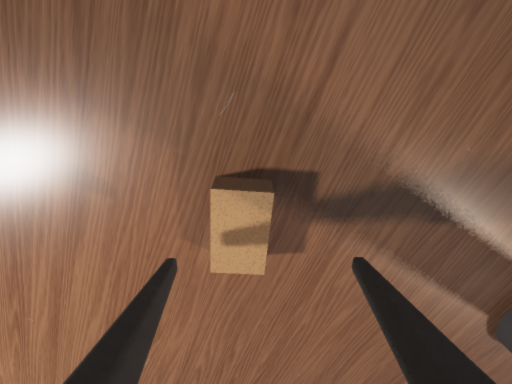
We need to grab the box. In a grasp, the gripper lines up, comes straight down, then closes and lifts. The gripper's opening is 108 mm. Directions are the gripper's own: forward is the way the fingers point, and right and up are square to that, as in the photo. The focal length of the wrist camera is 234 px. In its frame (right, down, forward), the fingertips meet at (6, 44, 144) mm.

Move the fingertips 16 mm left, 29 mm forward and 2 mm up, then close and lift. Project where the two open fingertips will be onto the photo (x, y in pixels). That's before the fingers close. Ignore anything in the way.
(165, 234) and (315, 233)

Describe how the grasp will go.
It's held firmly, and lifts cleanly.

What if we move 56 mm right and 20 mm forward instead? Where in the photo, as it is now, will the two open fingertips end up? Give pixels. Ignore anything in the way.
(266, 243) and (418, 242)

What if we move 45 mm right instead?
(251, 263) and (423, 262)
